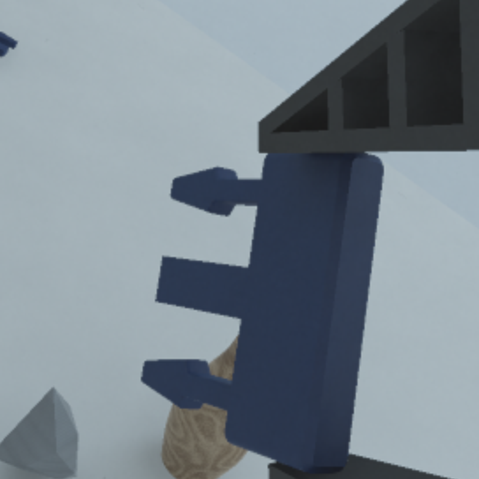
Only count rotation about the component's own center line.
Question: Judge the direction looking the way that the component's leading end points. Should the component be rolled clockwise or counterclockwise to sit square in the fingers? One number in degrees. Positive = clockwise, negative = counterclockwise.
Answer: -12.4
